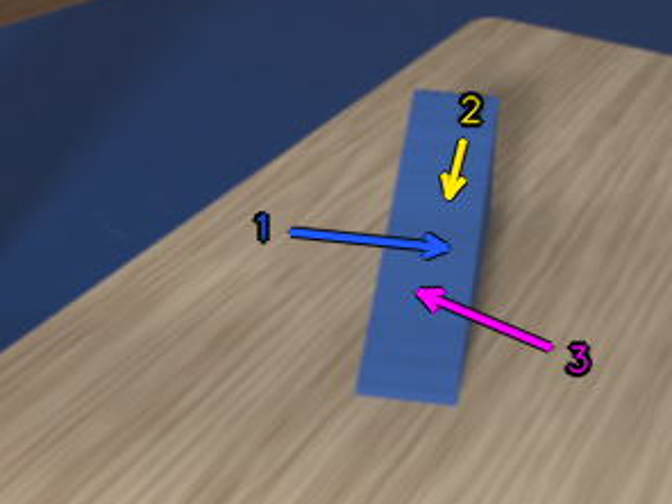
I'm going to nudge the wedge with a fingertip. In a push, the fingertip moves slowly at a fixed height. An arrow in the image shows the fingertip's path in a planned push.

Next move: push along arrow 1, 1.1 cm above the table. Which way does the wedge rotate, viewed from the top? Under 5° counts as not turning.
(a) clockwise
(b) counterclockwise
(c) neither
b
